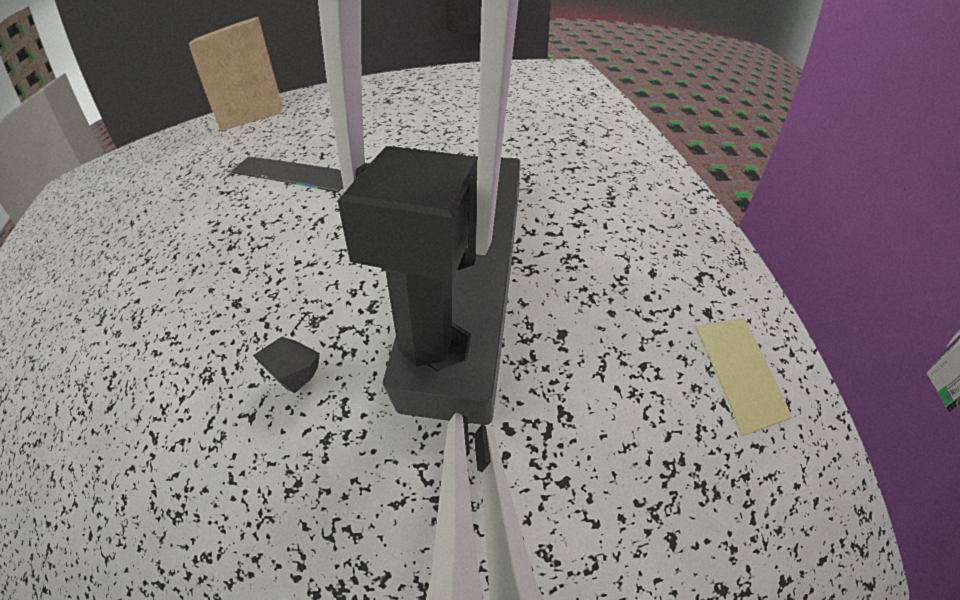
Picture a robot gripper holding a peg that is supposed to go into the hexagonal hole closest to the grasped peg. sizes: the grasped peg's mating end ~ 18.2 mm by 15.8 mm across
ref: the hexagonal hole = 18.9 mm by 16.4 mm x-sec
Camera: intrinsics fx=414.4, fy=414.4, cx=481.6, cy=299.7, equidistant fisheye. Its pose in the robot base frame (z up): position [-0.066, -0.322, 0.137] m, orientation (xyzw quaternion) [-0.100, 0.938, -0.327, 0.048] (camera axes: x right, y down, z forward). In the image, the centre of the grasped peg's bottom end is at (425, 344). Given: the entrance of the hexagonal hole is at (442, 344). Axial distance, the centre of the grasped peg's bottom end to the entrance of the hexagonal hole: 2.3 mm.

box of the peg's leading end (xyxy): [399, 324, 451, 366]
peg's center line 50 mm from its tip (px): (416, 221)
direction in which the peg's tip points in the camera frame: [-0.05, 0.67, 0.74]
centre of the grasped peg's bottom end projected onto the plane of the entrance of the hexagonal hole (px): (426, 348)
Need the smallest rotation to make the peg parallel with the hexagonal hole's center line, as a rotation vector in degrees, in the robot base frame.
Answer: [-5, 4, 0]
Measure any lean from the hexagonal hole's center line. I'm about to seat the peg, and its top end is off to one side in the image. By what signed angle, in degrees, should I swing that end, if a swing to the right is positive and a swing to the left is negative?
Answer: -5.4°
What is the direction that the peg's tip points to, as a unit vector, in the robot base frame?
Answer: [0.06, 0.08, -0.99]
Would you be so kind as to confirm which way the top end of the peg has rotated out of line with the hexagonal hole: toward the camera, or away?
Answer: Away
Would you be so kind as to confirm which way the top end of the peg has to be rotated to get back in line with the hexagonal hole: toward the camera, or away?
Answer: Toward
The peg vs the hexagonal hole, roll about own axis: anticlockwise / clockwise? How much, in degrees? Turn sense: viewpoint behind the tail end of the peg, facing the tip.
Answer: clockwise, 5.7°
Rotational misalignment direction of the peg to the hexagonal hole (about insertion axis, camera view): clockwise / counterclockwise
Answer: clockwise
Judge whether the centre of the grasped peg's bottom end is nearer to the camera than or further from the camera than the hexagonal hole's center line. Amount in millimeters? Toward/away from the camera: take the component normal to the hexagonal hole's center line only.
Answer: nearer, 0.2 mm
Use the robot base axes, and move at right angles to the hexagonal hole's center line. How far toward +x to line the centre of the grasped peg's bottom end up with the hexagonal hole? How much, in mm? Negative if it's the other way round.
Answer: -4.9
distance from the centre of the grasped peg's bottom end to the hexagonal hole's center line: 5.6 mm
